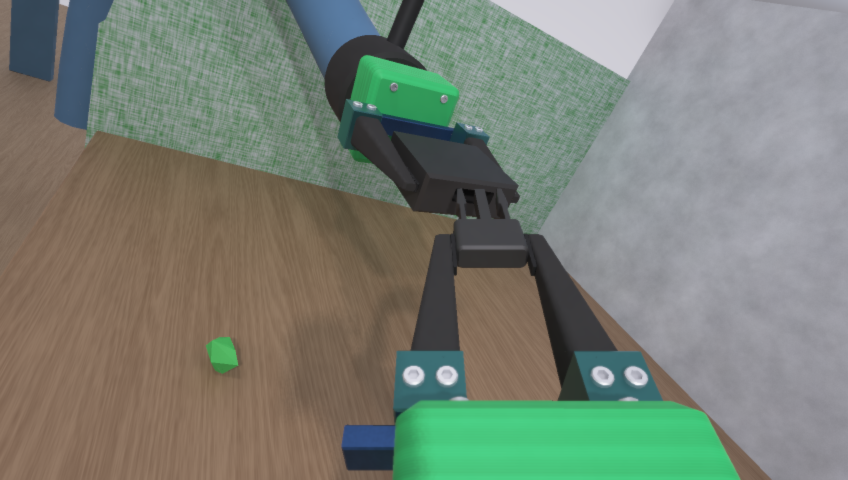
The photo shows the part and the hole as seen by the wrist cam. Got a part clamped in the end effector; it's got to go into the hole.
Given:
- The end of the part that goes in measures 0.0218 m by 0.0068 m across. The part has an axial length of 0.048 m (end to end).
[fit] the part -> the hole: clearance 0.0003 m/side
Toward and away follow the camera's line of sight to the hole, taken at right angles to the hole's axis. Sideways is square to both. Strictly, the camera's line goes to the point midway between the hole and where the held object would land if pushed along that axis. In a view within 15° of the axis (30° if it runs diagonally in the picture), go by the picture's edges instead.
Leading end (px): [478, 195]
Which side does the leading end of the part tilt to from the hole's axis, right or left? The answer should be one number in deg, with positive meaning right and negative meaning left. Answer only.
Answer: 14
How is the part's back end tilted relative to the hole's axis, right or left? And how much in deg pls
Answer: Left, 14 deg
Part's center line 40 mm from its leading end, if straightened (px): [526, 248]
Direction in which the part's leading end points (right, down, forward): [0.00, -0.55, 0.83]
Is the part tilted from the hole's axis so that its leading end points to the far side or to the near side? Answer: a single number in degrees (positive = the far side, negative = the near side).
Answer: 17
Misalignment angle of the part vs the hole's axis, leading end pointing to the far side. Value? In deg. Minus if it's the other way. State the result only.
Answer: 17
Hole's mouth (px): [473, 196]
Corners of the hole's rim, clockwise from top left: [456, 187], [494, 192], [489, 205], [451, 201]
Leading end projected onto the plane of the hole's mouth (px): [467, 182]
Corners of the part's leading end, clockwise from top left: [457, 188], [501, 188], [500, 202], [456, 202]
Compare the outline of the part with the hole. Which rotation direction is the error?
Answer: Counterclockwise
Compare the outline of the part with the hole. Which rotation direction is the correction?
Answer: Clockwise
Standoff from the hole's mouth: 11.8 mm
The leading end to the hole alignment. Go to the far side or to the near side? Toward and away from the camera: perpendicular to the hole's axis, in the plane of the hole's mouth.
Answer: Far side
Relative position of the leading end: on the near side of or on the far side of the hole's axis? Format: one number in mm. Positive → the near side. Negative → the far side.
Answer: 9.2
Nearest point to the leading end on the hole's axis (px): [484, 209]
